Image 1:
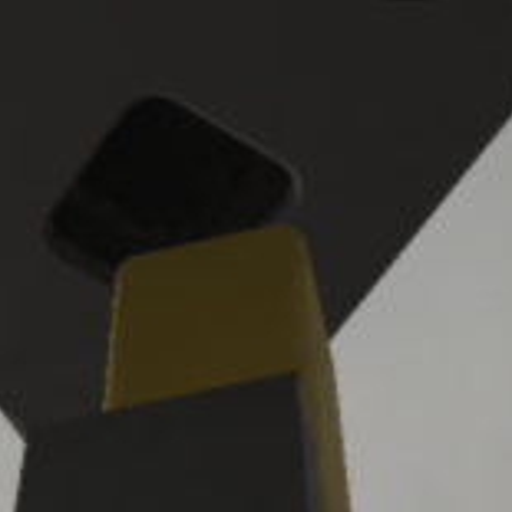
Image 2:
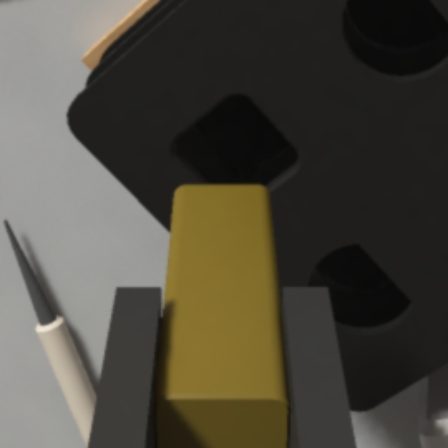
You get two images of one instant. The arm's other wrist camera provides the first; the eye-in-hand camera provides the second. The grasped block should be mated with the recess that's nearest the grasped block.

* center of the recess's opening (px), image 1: (172, 211)
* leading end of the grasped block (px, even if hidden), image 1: (227, 324)
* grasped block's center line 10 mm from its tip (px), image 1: (227, 366)
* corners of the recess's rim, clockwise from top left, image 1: (146, 86), (309, 183), (197, 327), (37, 239)
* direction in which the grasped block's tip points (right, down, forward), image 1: [0.00, -0.46, 0.89]
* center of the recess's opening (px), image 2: (235, 154)
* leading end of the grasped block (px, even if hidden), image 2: (222, 228)
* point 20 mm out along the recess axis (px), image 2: (223, 196)
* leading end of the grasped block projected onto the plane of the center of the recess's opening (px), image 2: (238, 169)
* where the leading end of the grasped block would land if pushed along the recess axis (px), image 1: (201, 199)

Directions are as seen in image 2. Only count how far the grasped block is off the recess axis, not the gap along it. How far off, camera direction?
3.1 mm too far from the camera.

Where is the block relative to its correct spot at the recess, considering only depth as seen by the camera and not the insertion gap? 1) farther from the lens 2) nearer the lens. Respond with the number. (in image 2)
1

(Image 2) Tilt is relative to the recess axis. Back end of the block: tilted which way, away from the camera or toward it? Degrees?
Toward the camera, 5.7°

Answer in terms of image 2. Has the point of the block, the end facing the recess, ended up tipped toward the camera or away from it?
Away from it

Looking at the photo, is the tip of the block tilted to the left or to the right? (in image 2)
To the left.

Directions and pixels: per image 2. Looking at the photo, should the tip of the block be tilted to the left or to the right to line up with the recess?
To the right.

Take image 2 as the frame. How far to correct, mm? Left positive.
1.3 mm

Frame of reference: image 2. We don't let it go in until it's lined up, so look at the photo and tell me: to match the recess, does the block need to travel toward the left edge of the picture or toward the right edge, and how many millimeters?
Toward the left edge, 1.3 mm

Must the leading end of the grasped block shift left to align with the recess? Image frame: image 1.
yes

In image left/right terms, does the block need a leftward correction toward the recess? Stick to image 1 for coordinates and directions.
Yes
